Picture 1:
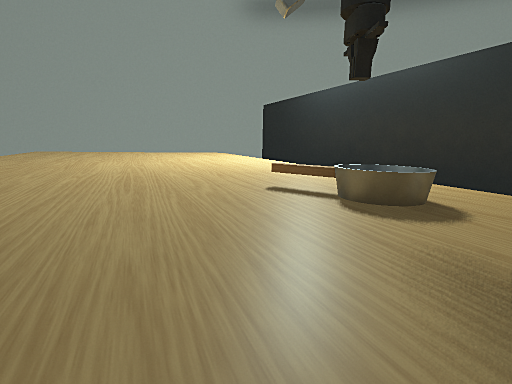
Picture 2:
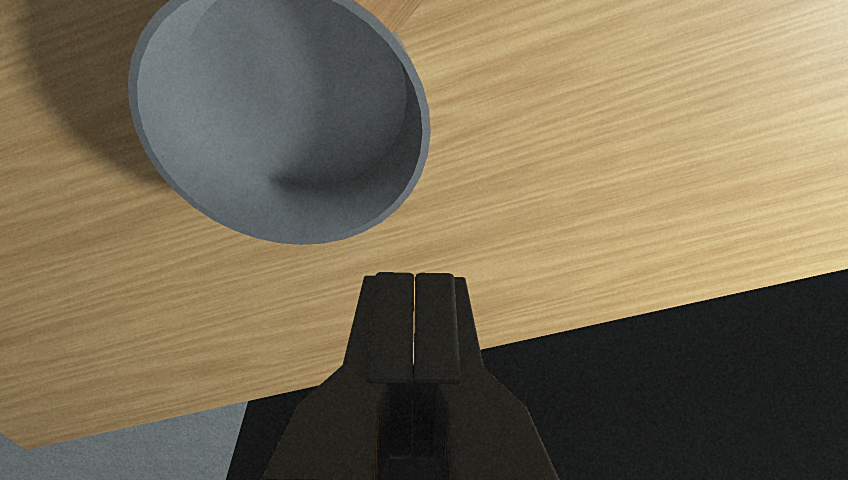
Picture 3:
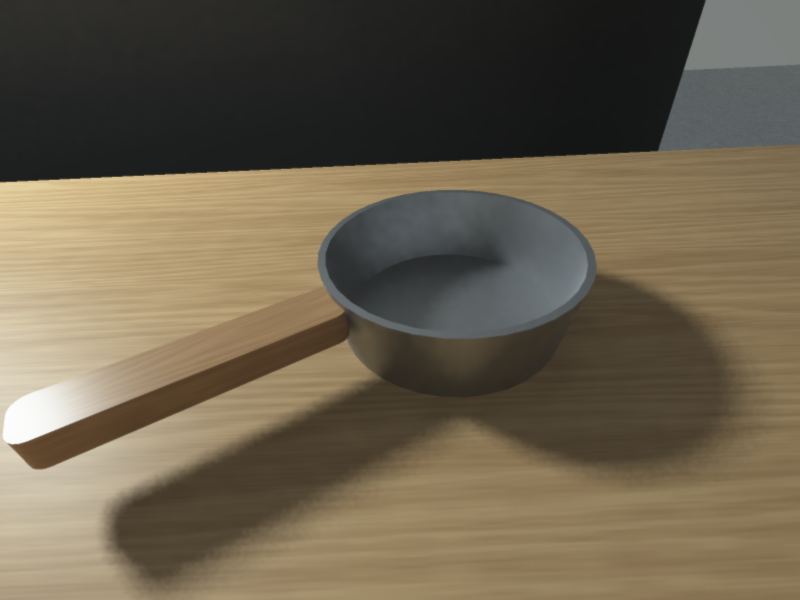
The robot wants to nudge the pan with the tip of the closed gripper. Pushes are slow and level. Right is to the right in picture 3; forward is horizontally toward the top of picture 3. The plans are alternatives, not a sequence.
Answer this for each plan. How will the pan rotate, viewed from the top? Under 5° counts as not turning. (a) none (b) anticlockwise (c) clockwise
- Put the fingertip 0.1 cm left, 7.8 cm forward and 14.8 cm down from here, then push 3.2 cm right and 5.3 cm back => a
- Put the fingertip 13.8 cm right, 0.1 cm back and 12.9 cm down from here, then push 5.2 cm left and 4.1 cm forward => b
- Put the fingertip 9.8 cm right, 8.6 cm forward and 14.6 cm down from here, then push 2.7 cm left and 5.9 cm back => a
